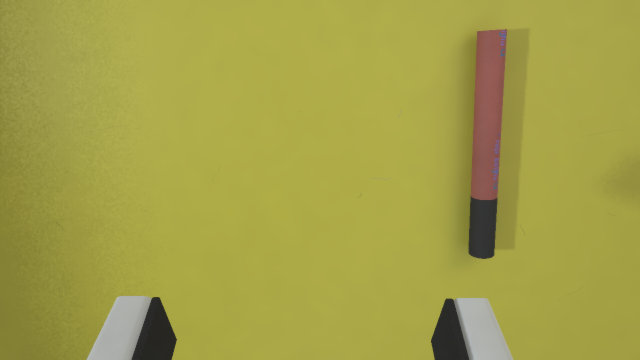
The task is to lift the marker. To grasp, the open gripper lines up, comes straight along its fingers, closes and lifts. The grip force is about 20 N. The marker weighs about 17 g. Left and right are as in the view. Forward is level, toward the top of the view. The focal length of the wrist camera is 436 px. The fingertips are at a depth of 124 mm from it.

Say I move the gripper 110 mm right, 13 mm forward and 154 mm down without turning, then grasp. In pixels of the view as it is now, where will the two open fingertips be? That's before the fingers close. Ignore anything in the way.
[428, 153] and [551, 154]

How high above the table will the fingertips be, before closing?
10 mm

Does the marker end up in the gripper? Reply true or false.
true

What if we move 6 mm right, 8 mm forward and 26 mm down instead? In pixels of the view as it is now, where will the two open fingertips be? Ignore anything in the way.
[211, 253] and [438, 254]

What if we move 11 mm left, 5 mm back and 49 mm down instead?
[182, 257] and [374, 258]

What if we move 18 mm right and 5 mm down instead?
[237, 309] and [495, 310]

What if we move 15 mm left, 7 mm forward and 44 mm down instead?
[167, 233] and [369, 234]

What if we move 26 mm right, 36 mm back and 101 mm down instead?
[287, 265] and [431, 266]

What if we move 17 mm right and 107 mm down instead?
[270, 197] and [416, 198]

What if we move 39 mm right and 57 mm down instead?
[310, 236] and [495, 237]

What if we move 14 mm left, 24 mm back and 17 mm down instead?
[152, 349] and [378, 350]
